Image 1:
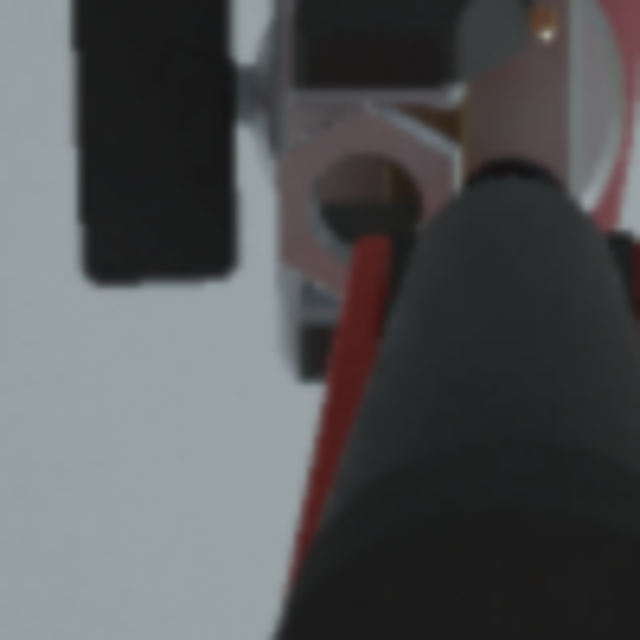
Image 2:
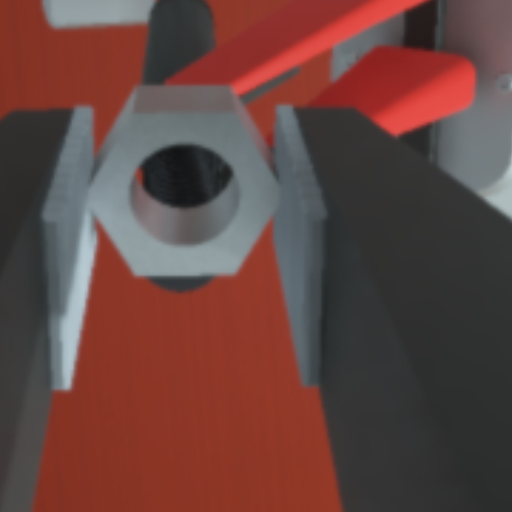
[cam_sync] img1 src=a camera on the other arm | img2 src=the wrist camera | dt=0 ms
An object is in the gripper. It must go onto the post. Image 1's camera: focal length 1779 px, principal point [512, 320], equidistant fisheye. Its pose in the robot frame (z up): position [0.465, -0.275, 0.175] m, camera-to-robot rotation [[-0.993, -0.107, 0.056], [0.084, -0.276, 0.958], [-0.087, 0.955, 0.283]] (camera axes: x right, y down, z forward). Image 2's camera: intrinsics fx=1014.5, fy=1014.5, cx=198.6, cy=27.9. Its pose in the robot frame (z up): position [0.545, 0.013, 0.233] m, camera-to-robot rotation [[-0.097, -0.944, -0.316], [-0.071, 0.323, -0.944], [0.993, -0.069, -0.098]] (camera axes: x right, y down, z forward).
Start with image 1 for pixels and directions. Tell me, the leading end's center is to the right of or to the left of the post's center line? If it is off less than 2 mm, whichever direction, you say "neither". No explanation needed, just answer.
left
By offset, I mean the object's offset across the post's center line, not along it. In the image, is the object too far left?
Yes
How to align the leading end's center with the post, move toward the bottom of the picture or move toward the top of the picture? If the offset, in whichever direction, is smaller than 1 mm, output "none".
none
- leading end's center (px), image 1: [365, 210]
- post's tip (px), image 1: [512, 212]
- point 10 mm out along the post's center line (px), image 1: [512, 200]
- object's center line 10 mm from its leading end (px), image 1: [373, 198]
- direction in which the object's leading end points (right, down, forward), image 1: [0.00, 0.19, -0.98]
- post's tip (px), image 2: [180, 253]
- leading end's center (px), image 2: [184, 161]
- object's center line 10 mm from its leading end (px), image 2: [184, 195]
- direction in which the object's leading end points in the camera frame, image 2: [-0.02, -0.24, 0.97]
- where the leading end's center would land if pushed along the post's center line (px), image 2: [184, 142]
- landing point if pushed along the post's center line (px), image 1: [360, 218]
